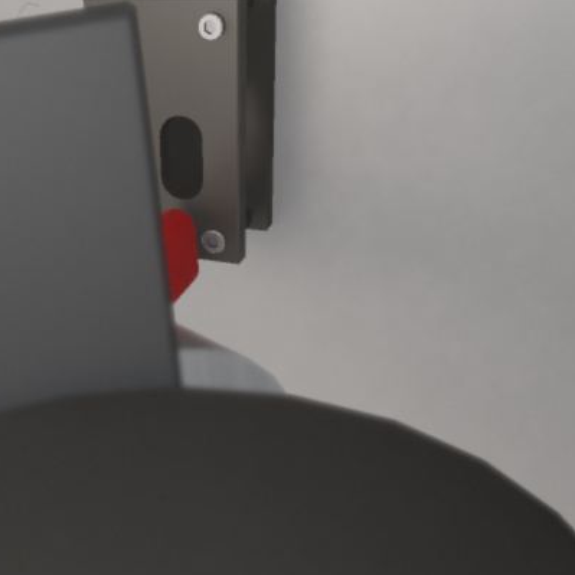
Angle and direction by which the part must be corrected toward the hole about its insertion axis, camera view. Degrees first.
6° clockwise

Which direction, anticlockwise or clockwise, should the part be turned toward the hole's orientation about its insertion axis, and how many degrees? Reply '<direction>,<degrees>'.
clockwise,6

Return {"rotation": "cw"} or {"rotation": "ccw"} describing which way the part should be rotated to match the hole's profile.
{"rotation": "cw"}

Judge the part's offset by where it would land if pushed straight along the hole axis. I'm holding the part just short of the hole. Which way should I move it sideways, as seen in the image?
Left.

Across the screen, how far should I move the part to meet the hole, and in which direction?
2.8 mm to the left

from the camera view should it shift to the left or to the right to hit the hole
to the left

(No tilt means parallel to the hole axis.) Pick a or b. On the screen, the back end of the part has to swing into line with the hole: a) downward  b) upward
a

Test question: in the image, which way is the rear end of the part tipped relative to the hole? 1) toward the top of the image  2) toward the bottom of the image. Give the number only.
1

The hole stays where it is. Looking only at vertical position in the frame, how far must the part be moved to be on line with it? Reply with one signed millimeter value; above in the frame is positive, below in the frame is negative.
+18.0 mm

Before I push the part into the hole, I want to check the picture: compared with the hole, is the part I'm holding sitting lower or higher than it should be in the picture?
lower
